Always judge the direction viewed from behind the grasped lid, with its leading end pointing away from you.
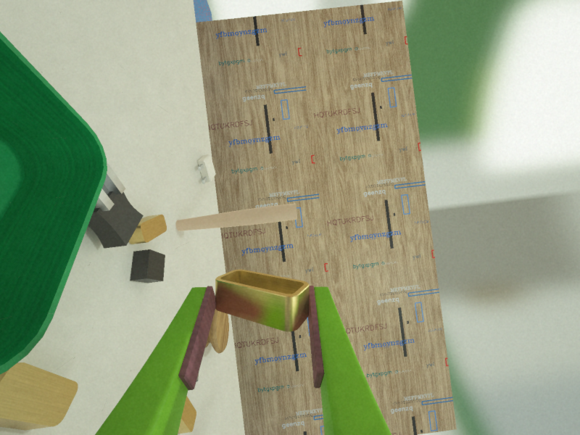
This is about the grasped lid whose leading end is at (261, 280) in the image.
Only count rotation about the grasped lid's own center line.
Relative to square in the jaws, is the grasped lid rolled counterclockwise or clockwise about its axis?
Counterclockwise
